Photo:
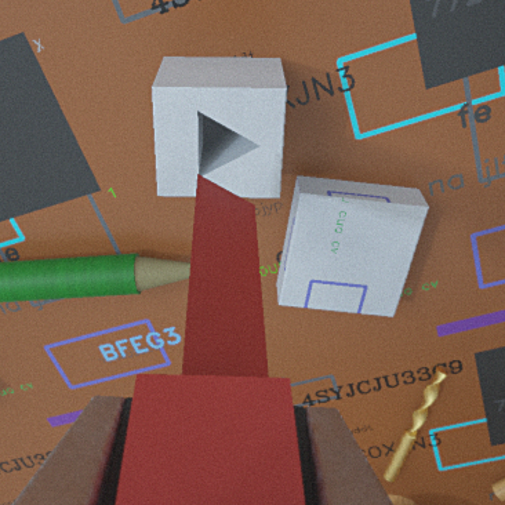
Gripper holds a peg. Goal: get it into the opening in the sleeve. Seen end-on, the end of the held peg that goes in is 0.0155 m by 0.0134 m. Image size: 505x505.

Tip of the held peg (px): [216, 203]
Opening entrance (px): [218, 145]
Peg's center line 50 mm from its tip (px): [212, 358]
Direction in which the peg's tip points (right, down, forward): [0.01, -0.55, 0.84]
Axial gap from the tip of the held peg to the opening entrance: 0.0256 m
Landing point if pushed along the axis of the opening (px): [219, 159]

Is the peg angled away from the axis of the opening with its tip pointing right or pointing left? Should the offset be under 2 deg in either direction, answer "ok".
ok

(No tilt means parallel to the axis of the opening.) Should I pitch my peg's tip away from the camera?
Yes.

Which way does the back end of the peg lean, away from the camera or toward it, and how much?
Away from the camera, 2.4 degrees.

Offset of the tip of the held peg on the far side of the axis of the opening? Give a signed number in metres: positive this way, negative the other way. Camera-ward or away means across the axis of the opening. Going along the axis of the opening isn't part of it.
0.0038

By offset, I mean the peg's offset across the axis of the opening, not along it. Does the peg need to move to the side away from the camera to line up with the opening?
No
